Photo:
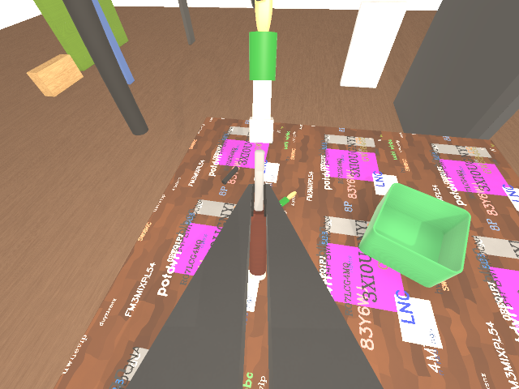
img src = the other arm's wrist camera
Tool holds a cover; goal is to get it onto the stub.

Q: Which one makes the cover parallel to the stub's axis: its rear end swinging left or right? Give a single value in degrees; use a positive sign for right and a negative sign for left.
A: 0

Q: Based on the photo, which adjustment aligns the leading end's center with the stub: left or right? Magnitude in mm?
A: 0.7 mm left

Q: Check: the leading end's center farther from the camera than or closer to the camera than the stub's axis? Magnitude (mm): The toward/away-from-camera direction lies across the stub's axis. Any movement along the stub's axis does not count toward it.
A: Unclear from this view: somewhere between 7.0 mm closer and 4.0 mm farther. I'd look again from closer, or from another side.
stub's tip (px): [259, 150]
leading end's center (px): [261, 140]
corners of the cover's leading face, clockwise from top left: [250, 138], [271, 138], [272, 143], [249, 142]
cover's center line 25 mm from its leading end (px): [261, 97]
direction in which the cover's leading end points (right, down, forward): [-0.02, 0.89, 0.46]
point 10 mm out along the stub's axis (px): [259, 133]
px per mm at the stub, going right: 1.6
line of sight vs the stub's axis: 75 degrees

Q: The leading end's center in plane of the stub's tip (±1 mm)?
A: no
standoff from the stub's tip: 5.5 mm
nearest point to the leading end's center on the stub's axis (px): [259, 141]
